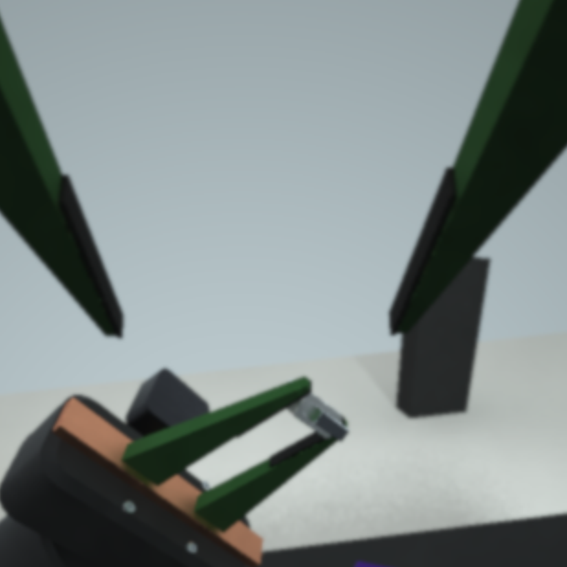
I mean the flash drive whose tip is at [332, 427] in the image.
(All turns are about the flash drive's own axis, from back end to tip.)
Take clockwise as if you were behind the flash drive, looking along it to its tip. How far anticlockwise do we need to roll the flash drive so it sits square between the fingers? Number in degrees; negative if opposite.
9.3
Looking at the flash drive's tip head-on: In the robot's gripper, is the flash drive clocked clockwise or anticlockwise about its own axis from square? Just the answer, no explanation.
anticlockwise
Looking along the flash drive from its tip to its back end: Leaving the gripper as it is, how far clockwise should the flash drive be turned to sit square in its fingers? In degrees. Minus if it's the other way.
9.3
